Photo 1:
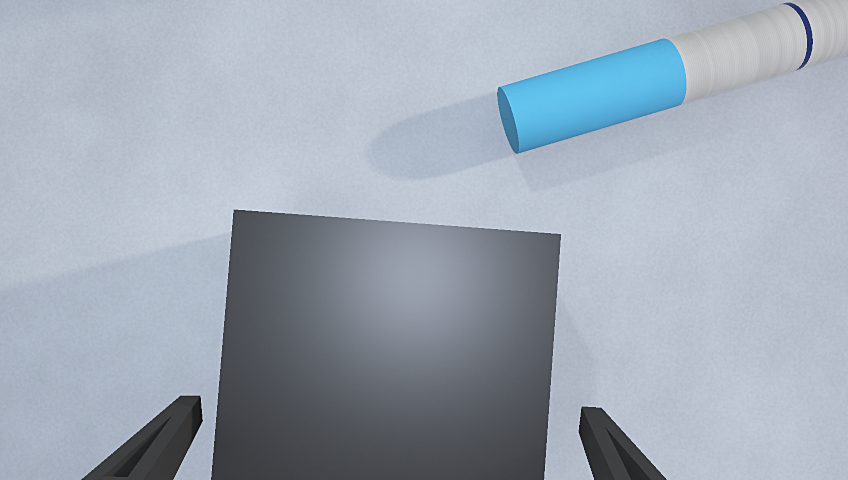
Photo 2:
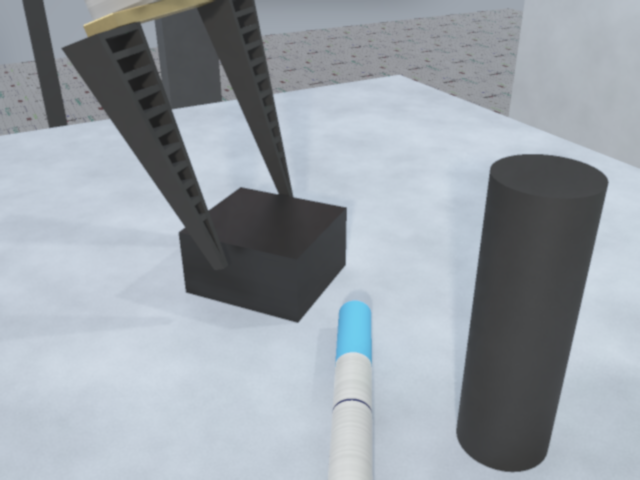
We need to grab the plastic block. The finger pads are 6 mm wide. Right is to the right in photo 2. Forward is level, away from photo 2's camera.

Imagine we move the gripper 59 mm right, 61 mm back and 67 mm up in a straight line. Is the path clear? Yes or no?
Yes
